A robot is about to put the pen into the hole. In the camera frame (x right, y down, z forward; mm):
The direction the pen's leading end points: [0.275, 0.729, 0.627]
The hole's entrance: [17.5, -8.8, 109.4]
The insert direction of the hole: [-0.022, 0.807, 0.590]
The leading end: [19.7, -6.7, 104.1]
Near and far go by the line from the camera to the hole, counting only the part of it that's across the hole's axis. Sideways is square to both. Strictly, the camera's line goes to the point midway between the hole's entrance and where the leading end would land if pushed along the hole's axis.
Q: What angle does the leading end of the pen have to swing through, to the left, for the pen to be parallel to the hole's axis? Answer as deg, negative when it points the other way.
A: 16
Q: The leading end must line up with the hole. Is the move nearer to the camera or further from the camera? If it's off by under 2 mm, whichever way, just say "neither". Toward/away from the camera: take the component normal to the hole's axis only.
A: Further
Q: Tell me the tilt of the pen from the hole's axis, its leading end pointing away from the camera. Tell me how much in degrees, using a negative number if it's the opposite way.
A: 8
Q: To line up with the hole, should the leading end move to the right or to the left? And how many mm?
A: Left, 3 mm
